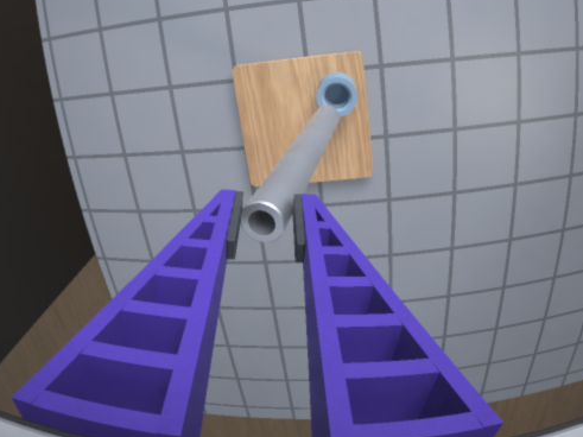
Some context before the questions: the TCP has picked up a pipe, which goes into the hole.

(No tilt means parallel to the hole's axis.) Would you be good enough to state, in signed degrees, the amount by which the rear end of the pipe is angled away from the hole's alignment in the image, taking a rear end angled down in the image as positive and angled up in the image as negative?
-1.5°
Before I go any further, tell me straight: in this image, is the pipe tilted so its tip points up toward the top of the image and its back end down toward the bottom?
No
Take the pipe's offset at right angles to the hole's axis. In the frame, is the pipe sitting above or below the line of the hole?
Below
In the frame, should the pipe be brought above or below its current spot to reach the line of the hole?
Above
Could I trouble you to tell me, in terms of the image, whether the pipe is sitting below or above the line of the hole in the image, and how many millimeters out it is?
Below, 3.4 mm
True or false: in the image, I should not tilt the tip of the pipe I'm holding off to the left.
False
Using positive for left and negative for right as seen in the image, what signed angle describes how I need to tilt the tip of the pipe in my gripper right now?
7.4°
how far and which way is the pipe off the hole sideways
5.3 mm left
